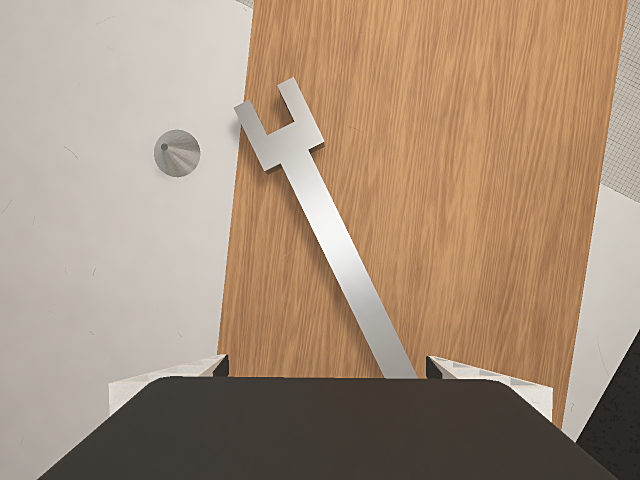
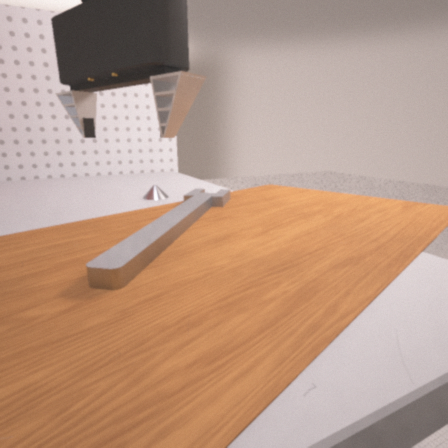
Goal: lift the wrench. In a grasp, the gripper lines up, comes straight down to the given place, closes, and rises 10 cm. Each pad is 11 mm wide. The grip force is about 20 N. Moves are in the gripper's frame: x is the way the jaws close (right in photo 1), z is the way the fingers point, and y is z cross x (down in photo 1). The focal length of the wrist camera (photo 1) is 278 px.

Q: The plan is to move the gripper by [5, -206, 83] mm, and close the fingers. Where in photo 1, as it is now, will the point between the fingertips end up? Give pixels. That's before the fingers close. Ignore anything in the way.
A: [332, 66]

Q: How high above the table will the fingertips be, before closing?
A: 7 mm

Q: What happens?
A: The fingers miss it, and close on air.
